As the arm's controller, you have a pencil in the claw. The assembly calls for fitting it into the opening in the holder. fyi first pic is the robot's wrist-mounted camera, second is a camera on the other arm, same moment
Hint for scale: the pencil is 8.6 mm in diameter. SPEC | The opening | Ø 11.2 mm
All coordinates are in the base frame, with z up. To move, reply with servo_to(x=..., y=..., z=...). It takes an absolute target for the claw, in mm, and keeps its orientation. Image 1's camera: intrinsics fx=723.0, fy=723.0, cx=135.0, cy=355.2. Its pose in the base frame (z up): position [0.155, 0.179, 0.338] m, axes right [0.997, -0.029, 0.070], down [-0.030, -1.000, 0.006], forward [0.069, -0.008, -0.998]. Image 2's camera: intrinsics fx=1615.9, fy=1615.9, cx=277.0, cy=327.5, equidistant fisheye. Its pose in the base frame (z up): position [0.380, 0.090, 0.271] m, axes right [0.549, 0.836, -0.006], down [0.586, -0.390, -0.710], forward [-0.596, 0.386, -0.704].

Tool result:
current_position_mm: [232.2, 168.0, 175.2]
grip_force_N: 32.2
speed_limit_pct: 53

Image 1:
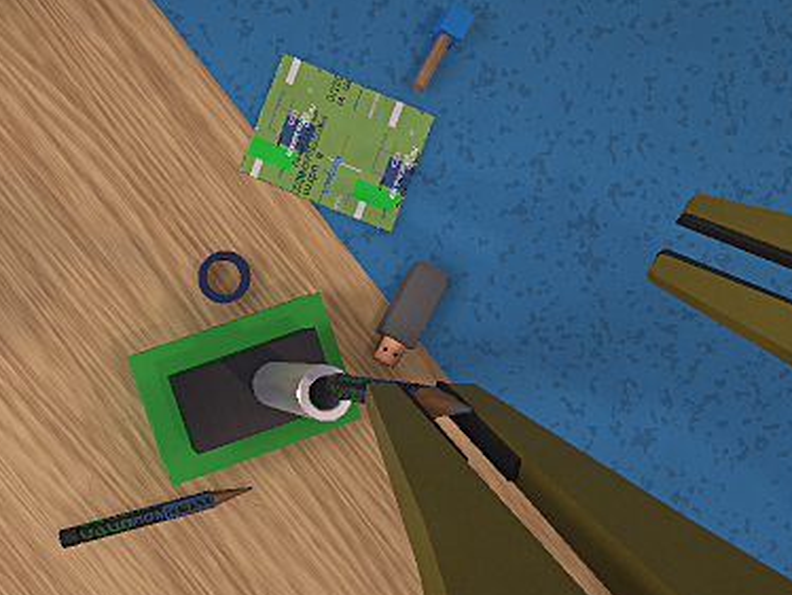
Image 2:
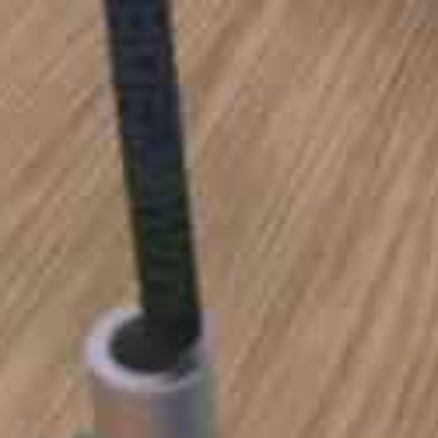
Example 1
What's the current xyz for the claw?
[232.2, 168.0, 175.2]
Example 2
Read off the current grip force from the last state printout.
32.2 N
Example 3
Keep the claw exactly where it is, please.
servo_to(x=232.2, y=168.0, z=175.2)
